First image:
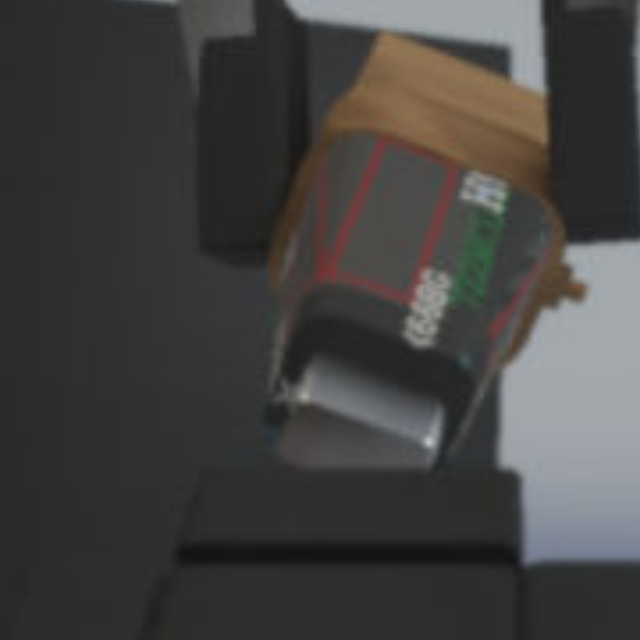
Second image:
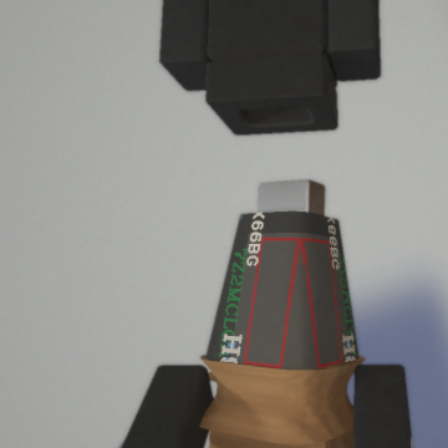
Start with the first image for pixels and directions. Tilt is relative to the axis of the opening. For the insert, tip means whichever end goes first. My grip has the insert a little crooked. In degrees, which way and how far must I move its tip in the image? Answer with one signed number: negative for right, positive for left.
-4°
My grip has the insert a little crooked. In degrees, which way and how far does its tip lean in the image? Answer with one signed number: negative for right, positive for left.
4°
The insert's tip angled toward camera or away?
toward
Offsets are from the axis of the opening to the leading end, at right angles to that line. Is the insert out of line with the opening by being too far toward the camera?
No
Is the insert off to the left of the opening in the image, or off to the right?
It's off to the left.
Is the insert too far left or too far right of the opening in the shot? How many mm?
Left, 2.0 mm
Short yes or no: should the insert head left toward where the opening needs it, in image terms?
No
